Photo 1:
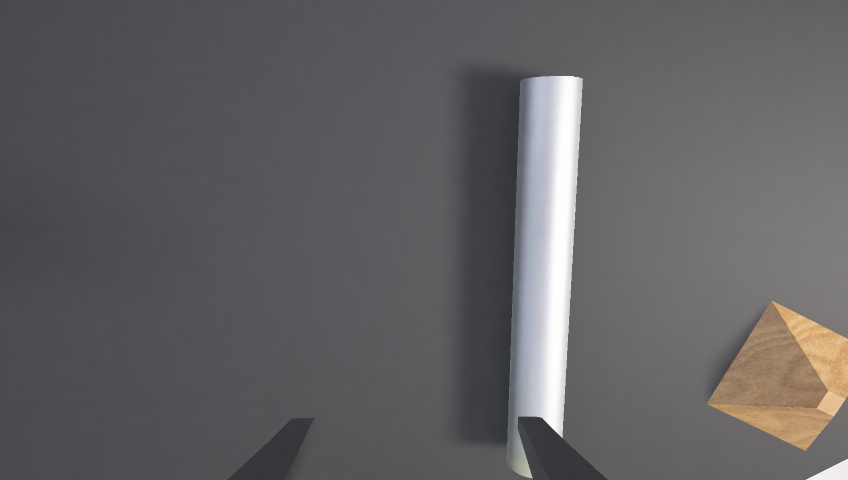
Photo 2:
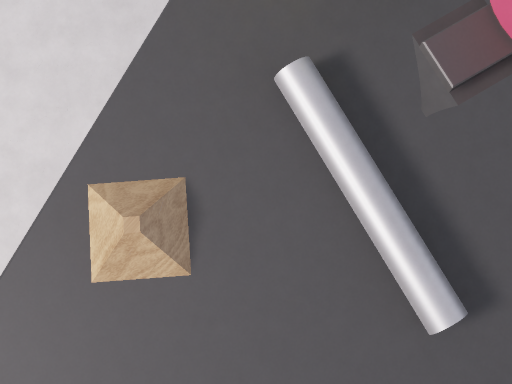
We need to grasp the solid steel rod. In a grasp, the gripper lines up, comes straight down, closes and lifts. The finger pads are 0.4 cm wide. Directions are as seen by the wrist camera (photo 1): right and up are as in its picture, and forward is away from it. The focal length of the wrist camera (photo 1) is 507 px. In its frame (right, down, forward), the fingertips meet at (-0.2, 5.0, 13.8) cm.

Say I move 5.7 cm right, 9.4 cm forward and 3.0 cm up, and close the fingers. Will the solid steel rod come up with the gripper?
Yes

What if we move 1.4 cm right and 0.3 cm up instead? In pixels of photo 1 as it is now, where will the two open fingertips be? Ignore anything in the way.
(366, 413) and (568, 412)

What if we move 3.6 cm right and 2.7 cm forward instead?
(445, 391) and (614, 391)

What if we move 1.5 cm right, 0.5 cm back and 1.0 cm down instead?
(370, 470) and (580, 469)

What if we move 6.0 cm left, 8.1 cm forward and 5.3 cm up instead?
(216, 232) and (345, 232)
